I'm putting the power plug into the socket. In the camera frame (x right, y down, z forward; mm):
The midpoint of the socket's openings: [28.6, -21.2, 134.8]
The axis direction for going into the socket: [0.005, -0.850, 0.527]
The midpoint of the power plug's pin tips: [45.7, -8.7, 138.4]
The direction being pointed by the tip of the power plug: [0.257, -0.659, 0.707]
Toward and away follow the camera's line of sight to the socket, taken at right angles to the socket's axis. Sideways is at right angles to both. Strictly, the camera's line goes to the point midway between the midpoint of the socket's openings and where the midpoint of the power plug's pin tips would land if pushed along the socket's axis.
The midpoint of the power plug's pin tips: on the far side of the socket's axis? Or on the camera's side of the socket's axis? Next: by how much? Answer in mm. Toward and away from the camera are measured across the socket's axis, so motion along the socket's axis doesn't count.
far side, 14.7 mm
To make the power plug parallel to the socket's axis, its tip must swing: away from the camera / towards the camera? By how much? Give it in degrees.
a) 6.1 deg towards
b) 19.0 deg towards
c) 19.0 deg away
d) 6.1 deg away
b
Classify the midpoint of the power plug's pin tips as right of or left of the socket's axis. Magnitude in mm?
right, 13.2 mm
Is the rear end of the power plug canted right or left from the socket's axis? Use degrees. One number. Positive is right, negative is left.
-9.1
